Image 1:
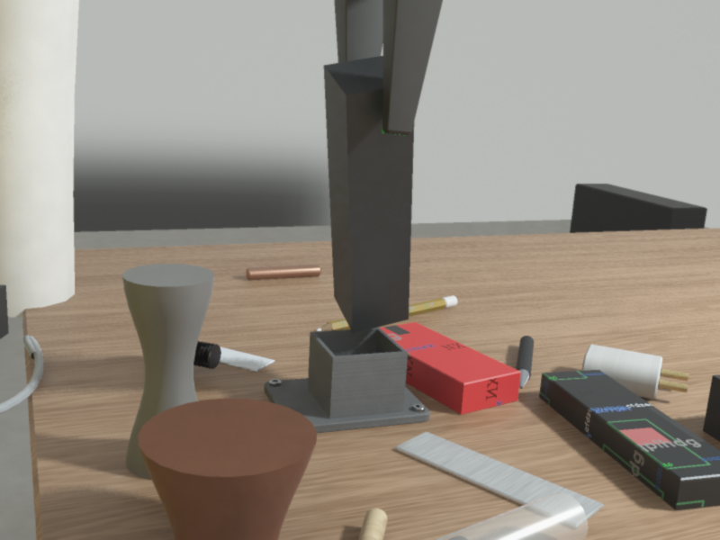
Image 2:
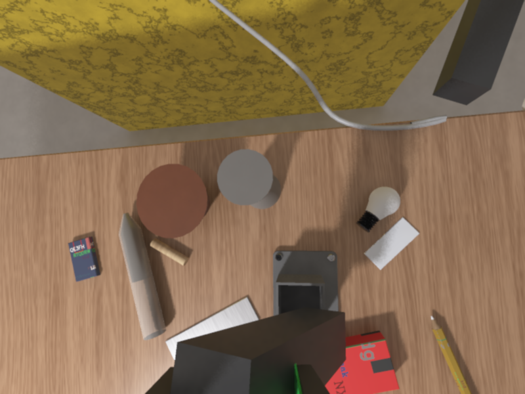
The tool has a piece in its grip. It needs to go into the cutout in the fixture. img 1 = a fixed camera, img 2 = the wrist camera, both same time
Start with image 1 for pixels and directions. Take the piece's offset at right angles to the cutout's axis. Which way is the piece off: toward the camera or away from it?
Away from the camera, 20.2 mm.
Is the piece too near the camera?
No
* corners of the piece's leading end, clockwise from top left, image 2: [304, 307], [345, 312], [346, 359], [304, 351]
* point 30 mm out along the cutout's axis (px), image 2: [300, 323]
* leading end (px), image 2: [324, 332]
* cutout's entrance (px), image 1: [357, 341]
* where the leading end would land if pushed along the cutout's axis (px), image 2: [322, 325]
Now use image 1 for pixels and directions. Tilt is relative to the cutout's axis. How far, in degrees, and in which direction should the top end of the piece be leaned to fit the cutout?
3° to the right
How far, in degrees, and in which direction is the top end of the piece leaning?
3° to the left
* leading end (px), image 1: [370, 308]
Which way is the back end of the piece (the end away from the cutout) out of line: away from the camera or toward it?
Toward it
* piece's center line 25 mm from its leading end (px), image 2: [313, 338]
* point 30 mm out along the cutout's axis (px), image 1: [361, 284]
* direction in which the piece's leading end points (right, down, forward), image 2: [0.47, 0.25, 0.85]
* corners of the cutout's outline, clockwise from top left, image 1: [314, 332], [377, 328], [402, 351], [335, 356]
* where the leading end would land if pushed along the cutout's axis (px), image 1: [369, 329]
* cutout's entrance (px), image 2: [300, 307]
